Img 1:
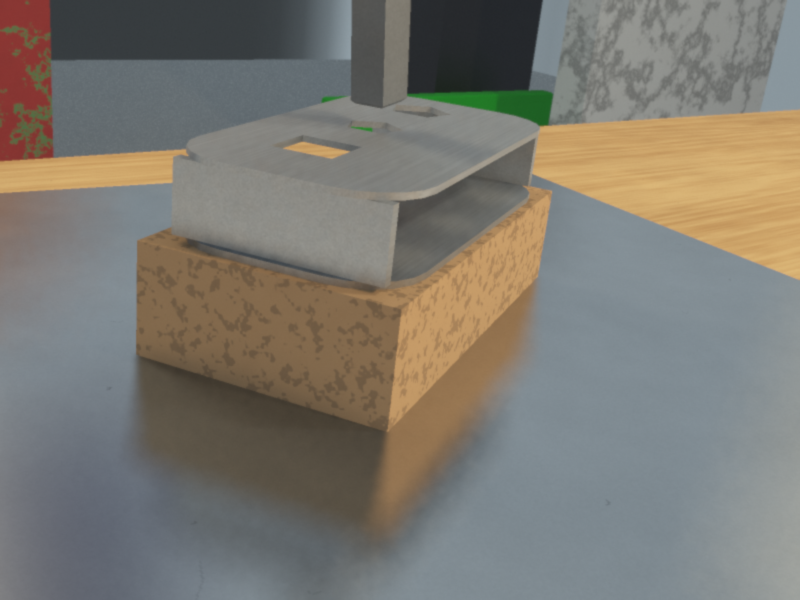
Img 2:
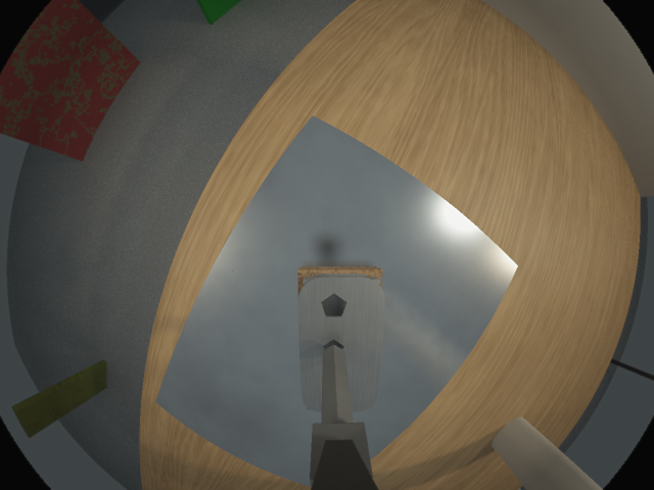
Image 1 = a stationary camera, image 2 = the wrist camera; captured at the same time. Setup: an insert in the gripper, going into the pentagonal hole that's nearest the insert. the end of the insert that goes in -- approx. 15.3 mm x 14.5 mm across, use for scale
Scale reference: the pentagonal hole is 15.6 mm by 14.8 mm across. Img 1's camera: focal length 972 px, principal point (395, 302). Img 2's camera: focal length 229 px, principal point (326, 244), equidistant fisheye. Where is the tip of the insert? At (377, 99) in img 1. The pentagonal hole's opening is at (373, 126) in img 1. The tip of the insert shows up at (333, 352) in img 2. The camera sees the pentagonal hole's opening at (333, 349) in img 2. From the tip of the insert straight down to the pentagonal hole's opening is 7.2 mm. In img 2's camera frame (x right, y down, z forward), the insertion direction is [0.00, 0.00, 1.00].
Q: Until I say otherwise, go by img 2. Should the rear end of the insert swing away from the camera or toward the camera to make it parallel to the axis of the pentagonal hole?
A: toward
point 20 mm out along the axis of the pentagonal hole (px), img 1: (381, 51)
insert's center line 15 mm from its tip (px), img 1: (378, 44)
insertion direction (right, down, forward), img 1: [-0.10, 0.92, 0.37]
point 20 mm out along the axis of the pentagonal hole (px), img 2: (334, 362)
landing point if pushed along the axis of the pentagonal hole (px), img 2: (333, 348)
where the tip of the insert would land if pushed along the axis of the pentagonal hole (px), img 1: (374, 126)

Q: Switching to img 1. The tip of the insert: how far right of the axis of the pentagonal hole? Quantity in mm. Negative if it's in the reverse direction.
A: 0
